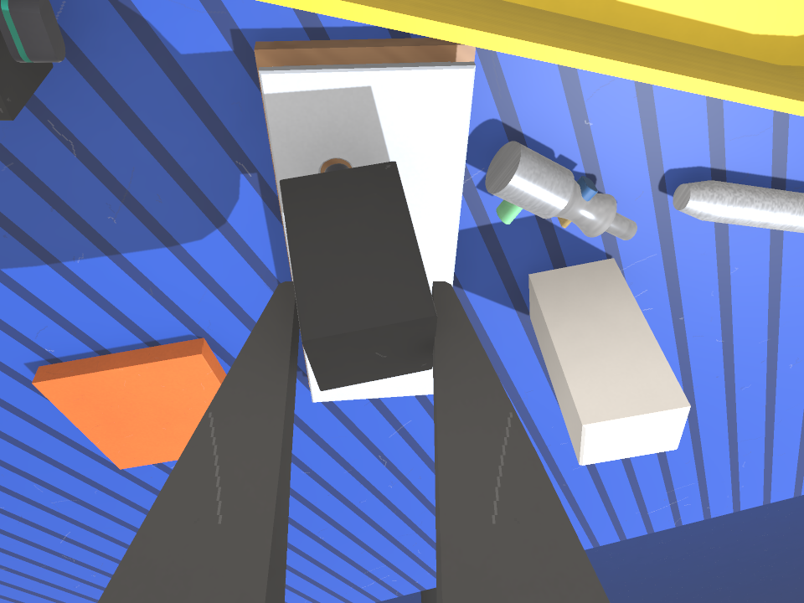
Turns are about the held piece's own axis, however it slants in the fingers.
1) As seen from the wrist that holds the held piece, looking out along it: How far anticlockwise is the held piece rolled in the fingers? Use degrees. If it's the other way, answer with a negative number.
1
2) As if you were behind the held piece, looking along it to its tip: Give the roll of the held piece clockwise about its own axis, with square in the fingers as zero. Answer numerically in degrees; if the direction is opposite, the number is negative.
-1
